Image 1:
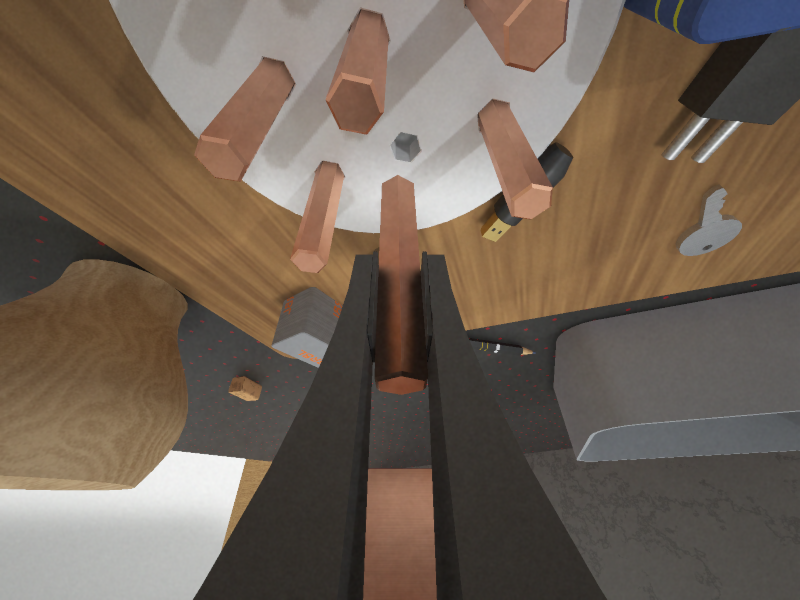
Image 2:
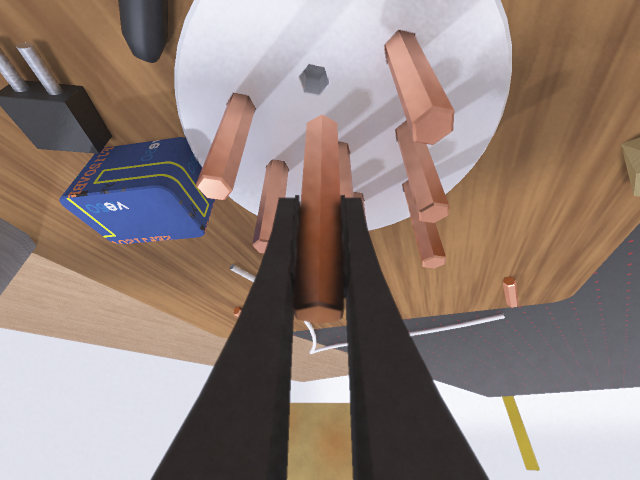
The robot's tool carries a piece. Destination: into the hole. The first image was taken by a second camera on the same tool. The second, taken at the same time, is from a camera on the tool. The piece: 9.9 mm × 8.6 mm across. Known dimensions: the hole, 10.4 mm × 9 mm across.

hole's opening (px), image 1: (405, 148)
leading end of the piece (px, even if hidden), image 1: (397, 190)
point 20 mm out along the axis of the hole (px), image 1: (406, 182)
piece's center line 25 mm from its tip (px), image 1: (399, 255)
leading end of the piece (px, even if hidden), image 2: (322, 129)
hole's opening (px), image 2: (314, 80)
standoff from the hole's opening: 26.4 mm
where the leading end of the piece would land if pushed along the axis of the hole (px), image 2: (322, 85)
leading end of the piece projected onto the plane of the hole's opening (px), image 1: (397, 143)

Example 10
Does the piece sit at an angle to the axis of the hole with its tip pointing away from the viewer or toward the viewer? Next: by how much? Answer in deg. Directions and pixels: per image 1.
0.2 degrees away

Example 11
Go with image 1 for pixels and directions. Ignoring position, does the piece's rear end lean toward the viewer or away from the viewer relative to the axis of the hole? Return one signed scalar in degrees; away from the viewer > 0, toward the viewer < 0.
-0.2

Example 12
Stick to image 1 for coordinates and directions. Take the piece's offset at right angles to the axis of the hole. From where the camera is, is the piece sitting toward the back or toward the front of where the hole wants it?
front

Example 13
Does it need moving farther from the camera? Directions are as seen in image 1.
Yes.

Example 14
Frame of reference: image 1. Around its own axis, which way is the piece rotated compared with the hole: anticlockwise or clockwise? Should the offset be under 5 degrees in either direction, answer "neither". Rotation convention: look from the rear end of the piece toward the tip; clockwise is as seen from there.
clockwise

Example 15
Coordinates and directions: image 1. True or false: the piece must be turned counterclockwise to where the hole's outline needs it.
True

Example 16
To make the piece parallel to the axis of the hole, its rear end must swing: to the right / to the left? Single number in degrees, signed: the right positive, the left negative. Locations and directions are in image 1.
-0.5
